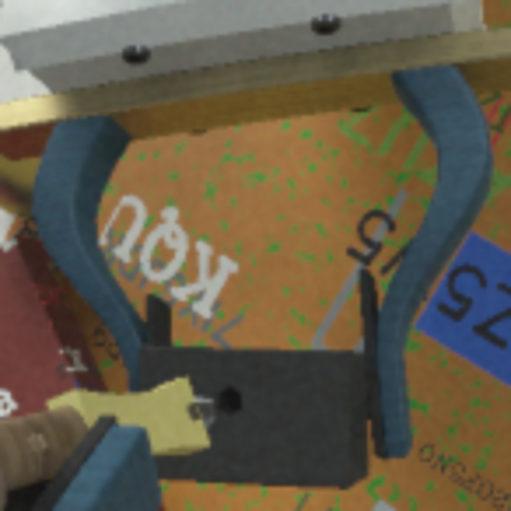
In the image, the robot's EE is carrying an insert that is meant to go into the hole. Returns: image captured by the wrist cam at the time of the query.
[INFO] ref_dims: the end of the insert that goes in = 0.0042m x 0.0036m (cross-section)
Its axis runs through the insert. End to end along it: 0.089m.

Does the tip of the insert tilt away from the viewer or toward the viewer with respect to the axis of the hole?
Toward
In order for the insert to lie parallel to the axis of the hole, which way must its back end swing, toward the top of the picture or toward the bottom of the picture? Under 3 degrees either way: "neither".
neither
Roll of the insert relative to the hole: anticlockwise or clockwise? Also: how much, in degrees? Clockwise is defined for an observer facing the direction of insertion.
Can't tell exactly from this view: somewhere between 5.0 degrees anticlockwise and 37.0 degrees anticlockwise. I'd look again from closer, or from another side.
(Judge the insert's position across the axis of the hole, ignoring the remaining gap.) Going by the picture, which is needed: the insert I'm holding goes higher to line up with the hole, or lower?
higher
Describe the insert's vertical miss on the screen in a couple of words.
Too far down
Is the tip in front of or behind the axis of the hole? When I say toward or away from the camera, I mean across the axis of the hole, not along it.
In front
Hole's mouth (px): (229, 401)
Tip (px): (202, 412)
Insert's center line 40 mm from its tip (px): (43, 446)
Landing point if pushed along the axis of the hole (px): (263, 403)
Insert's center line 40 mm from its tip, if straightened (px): (58, 432)
